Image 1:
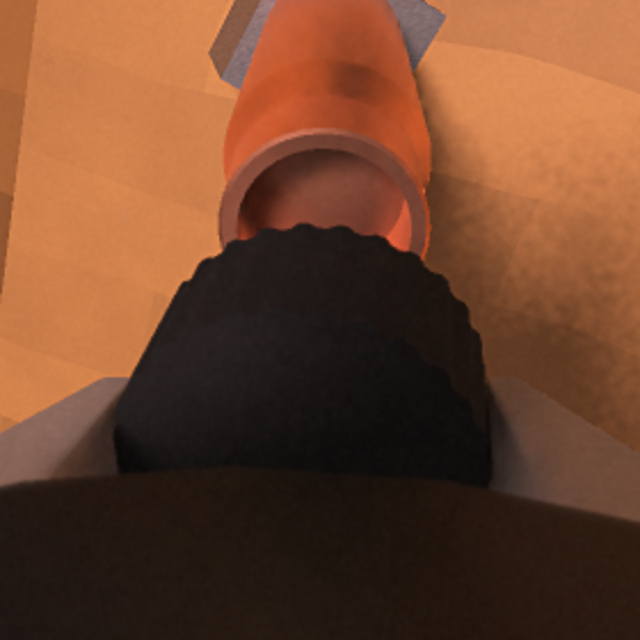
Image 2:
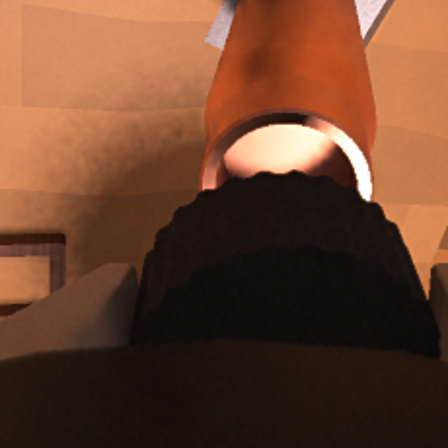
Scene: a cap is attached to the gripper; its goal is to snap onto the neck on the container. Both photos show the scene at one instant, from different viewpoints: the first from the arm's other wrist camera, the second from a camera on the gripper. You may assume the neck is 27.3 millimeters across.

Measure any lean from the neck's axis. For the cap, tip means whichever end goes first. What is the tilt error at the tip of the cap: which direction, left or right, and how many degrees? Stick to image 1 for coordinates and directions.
Right, 6°
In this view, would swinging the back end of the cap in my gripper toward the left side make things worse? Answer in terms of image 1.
Yes
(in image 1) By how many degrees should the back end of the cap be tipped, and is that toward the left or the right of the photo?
6°, toward the right.
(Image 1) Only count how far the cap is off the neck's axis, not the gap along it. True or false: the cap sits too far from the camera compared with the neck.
True
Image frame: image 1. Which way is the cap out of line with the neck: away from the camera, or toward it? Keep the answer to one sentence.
It is out of line away from the camera.
